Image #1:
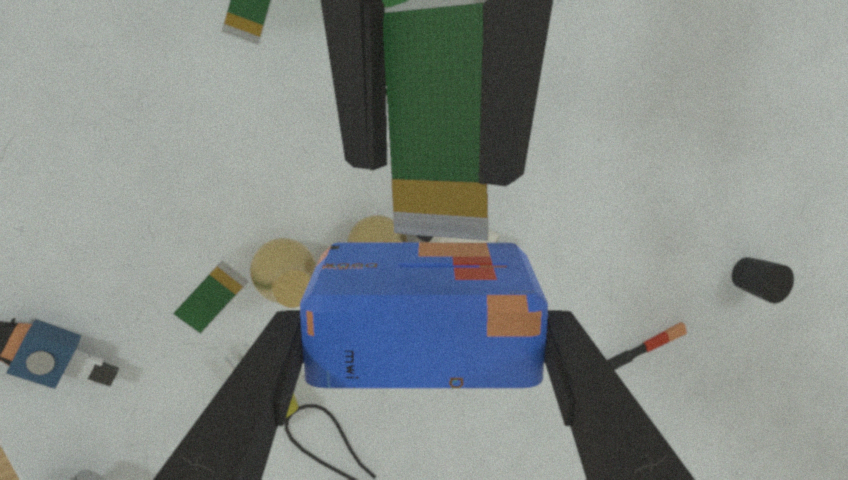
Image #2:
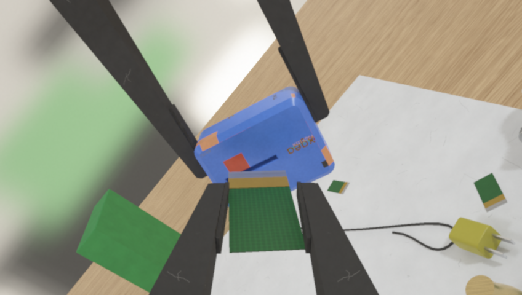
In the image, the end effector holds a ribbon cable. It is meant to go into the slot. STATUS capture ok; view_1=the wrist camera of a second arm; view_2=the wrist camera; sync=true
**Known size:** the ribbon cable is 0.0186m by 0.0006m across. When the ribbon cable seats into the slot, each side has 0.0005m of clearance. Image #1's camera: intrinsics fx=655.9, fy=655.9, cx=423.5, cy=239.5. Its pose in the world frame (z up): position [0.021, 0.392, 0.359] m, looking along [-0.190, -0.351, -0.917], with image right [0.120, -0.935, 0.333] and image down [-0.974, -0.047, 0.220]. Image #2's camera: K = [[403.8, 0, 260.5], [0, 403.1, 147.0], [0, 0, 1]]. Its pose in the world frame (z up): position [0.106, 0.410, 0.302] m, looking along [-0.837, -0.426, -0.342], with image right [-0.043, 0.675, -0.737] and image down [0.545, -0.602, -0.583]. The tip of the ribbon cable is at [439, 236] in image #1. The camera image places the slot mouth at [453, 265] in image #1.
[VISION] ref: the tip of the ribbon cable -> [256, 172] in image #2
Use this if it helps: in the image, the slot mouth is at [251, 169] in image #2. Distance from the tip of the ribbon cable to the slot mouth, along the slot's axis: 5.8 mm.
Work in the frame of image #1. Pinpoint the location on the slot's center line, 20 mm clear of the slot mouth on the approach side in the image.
[455, 156]
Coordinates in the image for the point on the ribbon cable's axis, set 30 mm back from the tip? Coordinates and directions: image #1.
[432, 62]
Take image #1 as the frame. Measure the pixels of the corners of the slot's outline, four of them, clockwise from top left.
[400, 263], [506, 263], [507, 266], [399, 266]
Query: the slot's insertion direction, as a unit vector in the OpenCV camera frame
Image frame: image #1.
[0.00, 0.95, 0.32]
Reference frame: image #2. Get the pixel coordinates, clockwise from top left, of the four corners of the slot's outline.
[225, 179], [275, 155], [278, 159], [227, 183]
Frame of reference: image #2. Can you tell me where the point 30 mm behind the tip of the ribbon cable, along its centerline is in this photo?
[264, 228]
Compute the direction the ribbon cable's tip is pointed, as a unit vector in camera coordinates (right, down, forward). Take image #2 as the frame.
[-0.08, -0.44, 0.90]
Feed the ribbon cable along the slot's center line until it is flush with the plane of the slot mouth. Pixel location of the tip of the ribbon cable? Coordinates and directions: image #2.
[257, 164]
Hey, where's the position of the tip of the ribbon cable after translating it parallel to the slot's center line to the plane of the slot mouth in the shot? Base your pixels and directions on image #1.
[439, 266]
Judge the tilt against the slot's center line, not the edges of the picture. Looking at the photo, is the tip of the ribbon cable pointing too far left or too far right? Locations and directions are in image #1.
It's pointing too far right.
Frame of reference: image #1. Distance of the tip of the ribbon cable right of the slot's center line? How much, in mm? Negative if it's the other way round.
-2.6
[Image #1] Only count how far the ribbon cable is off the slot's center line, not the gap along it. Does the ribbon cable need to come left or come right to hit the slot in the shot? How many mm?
Right, 2.6 mm
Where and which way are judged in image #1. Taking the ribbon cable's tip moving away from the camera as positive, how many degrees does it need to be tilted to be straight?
4°
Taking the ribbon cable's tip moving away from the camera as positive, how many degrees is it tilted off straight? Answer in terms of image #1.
-4°
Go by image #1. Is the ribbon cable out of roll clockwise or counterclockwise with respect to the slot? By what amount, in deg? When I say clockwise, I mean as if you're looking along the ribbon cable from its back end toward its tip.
Clockwise, 29 deg
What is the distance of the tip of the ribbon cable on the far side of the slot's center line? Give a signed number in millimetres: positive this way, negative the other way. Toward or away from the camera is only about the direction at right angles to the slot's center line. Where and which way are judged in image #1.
-0.9
